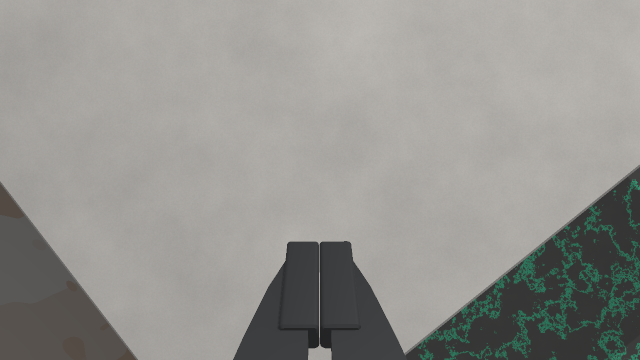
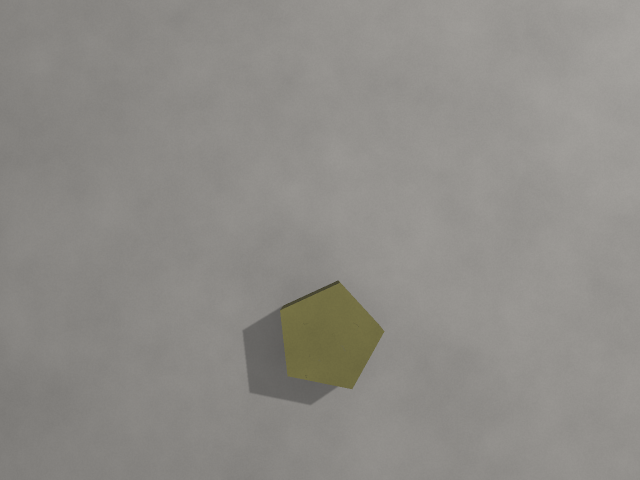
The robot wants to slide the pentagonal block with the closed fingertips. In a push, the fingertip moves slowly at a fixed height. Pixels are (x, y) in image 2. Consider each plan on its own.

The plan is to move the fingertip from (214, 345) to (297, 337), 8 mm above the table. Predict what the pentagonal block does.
It slides along with almost no turn.

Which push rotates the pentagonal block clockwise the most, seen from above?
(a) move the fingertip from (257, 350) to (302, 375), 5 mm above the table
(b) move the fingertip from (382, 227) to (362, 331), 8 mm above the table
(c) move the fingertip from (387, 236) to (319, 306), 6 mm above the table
(b)
